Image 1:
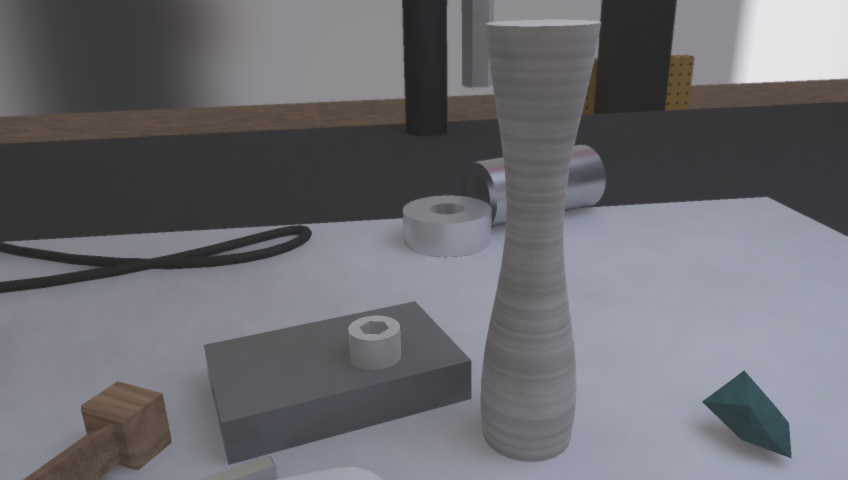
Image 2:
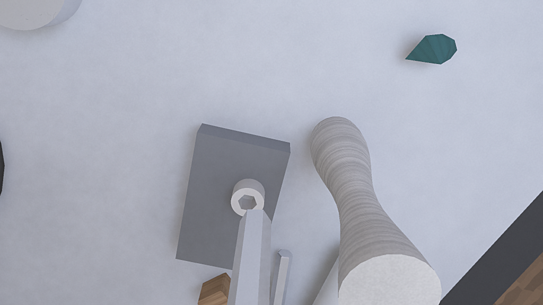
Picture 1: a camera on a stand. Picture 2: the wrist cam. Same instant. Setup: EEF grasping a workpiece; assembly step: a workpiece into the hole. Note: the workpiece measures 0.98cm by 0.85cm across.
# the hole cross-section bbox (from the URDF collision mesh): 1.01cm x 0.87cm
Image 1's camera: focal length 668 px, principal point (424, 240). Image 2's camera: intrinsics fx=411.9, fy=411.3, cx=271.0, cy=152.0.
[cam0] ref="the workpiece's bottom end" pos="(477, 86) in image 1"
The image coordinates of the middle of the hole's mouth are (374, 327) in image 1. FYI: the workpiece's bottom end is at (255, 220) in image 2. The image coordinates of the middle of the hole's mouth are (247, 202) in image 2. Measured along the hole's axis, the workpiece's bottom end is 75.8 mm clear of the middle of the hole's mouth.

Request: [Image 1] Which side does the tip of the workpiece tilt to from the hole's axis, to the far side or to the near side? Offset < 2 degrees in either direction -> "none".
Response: none

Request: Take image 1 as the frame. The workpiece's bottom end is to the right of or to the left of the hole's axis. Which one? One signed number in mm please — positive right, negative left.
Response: 34.8

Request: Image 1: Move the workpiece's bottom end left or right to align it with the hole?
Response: left

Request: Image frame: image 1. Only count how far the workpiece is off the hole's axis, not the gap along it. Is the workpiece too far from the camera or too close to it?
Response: Too far from the camera, by 13.9 mm.

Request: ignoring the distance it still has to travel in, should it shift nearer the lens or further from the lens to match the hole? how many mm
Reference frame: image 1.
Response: nearer the lens, 13.9 mm

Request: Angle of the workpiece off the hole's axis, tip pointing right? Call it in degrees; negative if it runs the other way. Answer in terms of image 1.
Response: 0.2

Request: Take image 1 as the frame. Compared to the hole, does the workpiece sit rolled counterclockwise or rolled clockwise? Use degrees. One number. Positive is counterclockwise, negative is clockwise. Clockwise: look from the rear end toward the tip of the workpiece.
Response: 13.0

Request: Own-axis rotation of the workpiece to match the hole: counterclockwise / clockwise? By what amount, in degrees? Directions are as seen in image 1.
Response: clockwise, 13.0 degrees
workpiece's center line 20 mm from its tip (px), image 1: (477, 18)
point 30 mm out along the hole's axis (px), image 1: (369, 243)
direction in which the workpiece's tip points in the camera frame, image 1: [0.03, 0.93, 0.37]
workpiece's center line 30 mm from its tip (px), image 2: (249, 286)
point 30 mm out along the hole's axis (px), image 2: (242, 235)
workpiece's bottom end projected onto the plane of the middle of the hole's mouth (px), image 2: (264, 136)
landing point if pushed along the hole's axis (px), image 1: (476, 306)

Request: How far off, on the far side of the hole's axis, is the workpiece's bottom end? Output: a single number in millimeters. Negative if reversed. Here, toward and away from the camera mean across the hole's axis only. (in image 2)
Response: -37.3

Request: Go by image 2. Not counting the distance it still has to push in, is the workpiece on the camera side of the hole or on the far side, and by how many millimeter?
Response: On the camera side, 37.3 mm.

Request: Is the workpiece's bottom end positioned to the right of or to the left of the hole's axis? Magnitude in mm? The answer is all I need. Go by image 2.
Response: right, 4.1 mm
